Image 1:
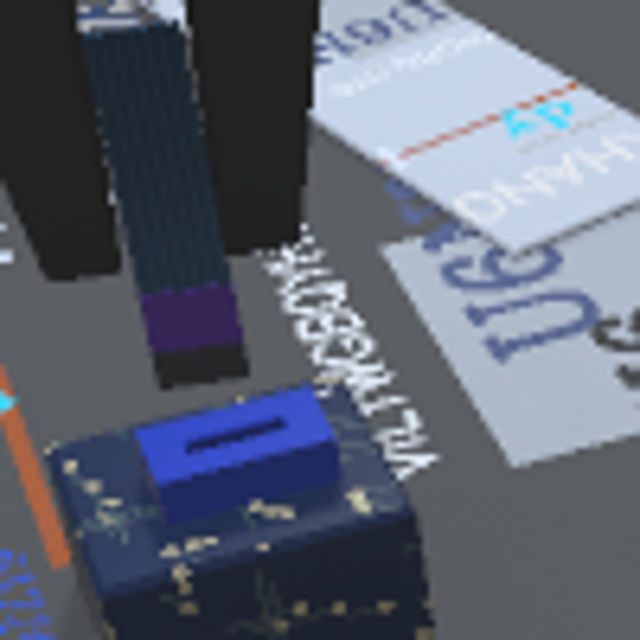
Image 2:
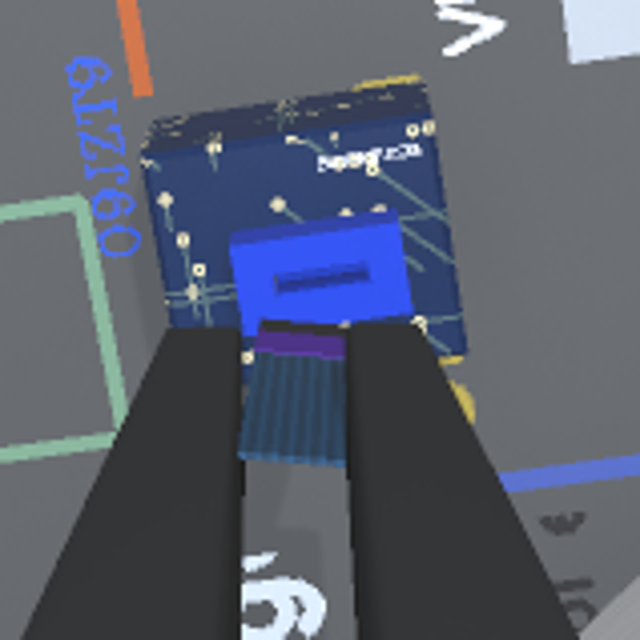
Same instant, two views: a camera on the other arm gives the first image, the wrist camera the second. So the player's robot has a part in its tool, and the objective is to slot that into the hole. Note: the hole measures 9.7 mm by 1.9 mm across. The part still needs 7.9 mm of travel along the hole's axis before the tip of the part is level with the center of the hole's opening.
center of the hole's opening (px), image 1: [234, 434]
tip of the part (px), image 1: [205, 381]
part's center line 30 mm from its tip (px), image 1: [143, 88]
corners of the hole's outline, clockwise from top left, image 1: [184, 442], [280, 417], [285, 427], [188, 452]
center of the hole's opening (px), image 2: [321, 279]
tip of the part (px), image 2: [303, 326]
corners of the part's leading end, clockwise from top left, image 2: [259, 318], [347, 325], [346, 335], [259, 328]
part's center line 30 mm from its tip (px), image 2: [293, 434]
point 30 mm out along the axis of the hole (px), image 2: [319, 393]
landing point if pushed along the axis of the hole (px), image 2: [304, 300]
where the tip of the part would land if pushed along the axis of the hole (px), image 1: [218, 450]

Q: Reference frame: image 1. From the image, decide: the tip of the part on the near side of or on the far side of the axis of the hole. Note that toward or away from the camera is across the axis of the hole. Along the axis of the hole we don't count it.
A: near side

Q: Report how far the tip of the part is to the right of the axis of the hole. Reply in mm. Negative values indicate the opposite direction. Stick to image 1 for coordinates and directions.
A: -1.8

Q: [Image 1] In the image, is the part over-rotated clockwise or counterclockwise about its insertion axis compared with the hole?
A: clockwise

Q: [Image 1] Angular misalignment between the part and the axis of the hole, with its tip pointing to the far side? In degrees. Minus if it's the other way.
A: -4

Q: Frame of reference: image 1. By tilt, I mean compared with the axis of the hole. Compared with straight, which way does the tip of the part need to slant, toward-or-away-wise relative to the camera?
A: Away from the camera

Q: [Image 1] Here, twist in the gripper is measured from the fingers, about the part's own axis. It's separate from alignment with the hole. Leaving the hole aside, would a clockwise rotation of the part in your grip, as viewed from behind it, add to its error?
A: Yes

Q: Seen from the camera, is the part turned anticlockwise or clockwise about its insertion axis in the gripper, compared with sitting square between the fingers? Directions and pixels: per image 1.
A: Clockwise
